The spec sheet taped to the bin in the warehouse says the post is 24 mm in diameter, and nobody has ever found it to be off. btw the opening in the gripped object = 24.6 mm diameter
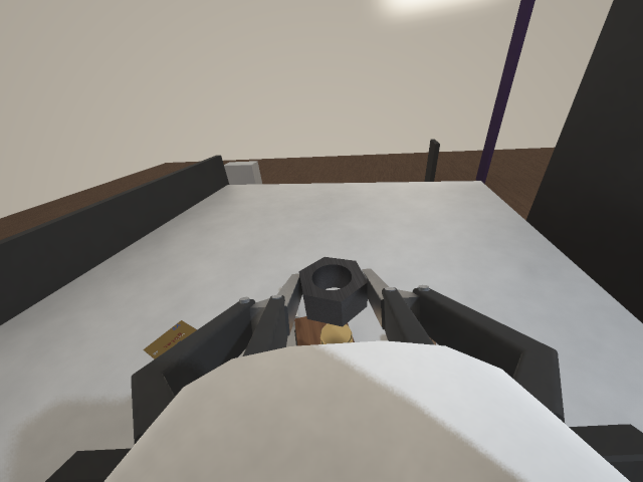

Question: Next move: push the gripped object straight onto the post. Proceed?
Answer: Yes. It's lined up and straight, so push it straight on.
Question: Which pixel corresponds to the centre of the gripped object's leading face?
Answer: [333, 300]
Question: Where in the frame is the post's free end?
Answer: [336, 333]
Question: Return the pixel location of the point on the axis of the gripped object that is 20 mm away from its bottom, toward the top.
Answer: [331, 276]
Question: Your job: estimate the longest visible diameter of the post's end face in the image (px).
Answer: 30 px
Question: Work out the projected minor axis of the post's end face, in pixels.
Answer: 25 px
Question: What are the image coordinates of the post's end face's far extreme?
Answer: [335, 321]
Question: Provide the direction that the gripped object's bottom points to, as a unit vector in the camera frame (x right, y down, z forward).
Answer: [0.08, 0.85, 0.51]
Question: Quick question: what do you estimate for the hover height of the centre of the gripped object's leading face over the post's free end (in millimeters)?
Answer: 33.6 mm
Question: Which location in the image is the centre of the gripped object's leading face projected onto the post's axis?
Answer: [333, 300]
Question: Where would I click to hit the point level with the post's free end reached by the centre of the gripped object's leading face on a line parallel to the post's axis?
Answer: [336, 333]
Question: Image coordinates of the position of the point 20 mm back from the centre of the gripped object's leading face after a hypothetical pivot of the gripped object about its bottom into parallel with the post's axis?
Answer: [331, 276]
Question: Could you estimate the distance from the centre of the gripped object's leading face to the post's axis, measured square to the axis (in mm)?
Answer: 0.2 mm
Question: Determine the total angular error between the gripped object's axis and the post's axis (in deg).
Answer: 0°
